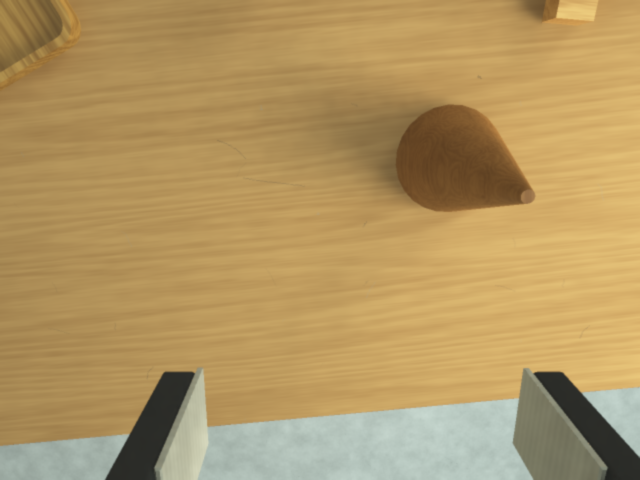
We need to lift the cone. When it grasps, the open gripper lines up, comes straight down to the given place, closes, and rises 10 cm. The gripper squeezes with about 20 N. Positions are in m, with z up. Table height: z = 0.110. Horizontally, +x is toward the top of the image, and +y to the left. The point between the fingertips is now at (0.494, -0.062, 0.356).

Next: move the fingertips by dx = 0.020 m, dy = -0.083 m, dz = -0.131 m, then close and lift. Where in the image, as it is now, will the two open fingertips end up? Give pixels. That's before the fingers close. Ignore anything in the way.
(449, 188) and (587, 188)

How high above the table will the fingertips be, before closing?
0.115 m

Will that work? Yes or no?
Yes
